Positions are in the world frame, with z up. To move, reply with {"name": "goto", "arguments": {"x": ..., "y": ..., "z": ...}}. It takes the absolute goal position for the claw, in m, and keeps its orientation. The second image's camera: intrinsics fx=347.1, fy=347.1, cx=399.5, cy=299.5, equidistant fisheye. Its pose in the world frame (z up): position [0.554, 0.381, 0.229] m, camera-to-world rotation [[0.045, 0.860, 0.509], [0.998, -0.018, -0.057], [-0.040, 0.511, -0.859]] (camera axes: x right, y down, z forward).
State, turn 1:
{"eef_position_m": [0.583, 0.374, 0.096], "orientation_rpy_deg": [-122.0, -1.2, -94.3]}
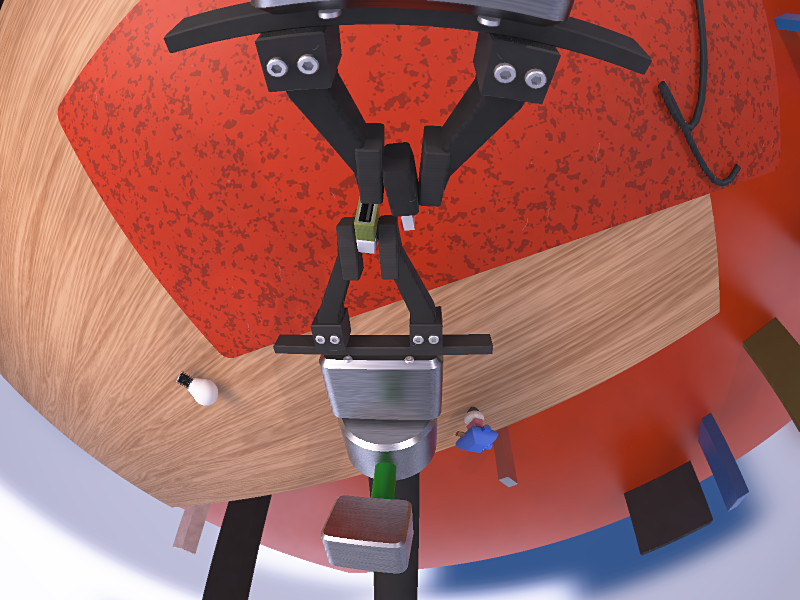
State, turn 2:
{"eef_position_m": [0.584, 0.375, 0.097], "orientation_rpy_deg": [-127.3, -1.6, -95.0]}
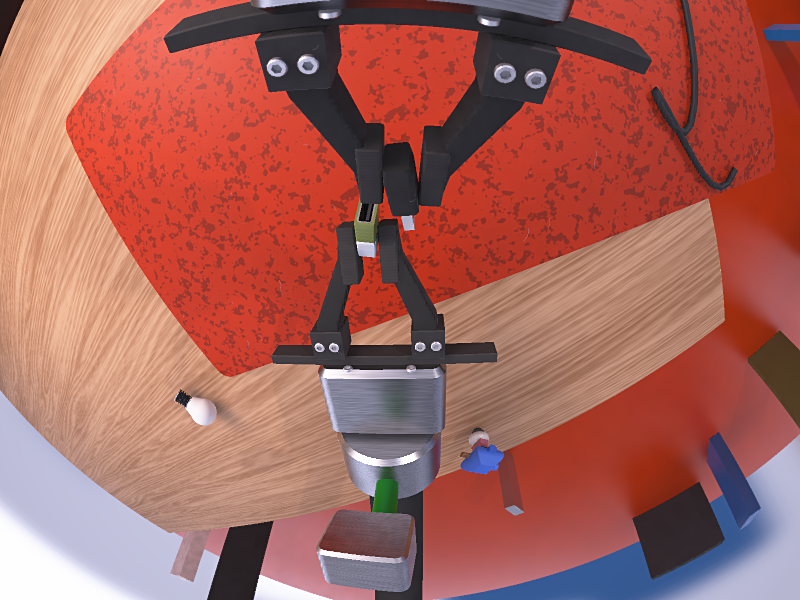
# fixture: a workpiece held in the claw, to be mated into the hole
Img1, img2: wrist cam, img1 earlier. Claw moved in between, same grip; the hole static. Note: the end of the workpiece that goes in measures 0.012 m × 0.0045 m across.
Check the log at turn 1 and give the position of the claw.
[0.583, 0.374, 0.096]
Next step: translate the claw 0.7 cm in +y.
{"name": "goto", "arguments": {"x": 0.584, "y": 0.382, "z": 0.097}}
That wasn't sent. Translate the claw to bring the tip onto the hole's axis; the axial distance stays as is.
{"name": "goto", "arguments": {"x": 0.580, "y": 0.357, "z": 0.094}}
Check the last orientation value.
[-127.3, -1.6, -95.0]
